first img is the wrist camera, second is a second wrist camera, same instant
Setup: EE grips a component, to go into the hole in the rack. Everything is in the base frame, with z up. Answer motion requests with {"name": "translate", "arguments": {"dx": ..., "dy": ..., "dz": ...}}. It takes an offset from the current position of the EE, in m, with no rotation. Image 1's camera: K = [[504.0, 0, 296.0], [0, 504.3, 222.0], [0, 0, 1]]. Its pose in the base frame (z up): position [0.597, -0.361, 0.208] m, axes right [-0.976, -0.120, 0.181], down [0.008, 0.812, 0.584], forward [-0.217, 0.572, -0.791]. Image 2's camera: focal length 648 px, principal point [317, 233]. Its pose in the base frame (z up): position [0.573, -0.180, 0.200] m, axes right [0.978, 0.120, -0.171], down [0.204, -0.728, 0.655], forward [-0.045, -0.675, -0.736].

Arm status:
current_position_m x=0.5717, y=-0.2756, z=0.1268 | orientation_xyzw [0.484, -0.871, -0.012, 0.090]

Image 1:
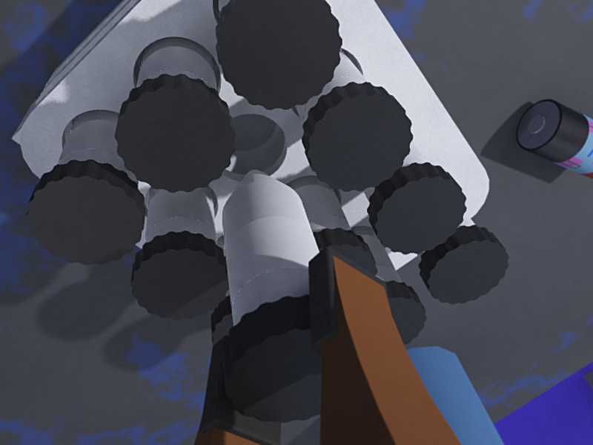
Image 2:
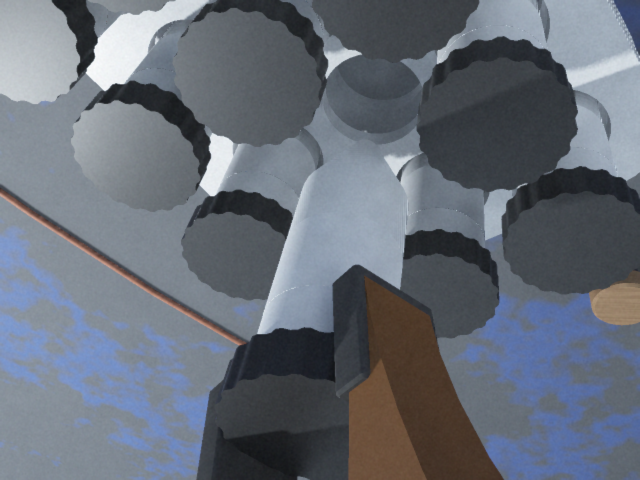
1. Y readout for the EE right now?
-0.2756 m
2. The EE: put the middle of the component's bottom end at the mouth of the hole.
{"name": "translate", "arguments": {"dx": -0.0008, "dy": 0.0011, "dz": -0.0223}}
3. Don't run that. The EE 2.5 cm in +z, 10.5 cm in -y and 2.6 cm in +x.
{"name": "translate", "arguments": {"dx": 0.0260, "dy": -0.1050, "dz": 0.0250}}
